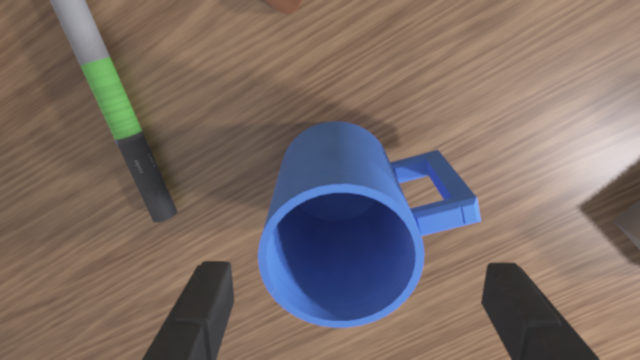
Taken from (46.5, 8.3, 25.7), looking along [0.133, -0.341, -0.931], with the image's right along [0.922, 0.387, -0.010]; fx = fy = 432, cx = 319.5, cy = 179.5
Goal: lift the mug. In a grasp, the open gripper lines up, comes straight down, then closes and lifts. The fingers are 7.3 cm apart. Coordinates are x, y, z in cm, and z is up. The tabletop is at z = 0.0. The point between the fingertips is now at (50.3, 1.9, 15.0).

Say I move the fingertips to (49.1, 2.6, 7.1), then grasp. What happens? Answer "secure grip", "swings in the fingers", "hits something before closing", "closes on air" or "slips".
slips

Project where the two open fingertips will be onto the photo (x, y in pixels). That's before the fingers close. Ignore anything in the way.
(247, 158) and (408, 159)

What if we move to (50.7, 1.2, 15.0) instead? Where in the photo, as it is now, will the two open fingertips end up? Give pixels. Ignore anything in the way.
(239, 306) and (484, 307)

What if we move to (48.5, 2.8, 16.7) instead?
(161, 271) and (460, 272)

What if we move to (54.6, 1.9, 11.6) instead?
(358, 267) and (552, 268)

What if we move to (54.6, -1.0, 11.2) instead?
(329, 318) and (507, 319)

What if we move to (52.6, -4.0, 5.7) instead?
(273, 280) and (407, 280)

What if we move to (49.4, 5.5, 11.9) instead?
(262, 135) and (485, 135)
